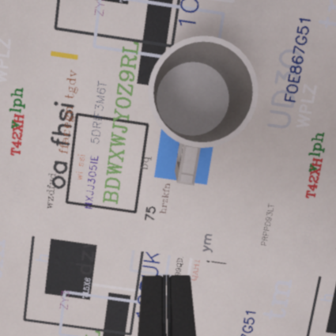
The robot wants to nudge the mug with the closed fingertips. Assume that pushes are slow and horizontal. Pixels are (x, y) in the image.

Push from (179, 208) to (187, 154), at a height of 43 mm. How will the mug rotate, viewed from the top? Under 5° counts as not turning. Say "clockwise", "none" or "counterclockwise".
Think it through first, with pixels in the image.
In the image, it goes mostly up.
The center of mass is at (194, 105).
The push's line passes through the center of mass.
Pushing up, through the center of mass, slides it with almost no turn.
Answer: none
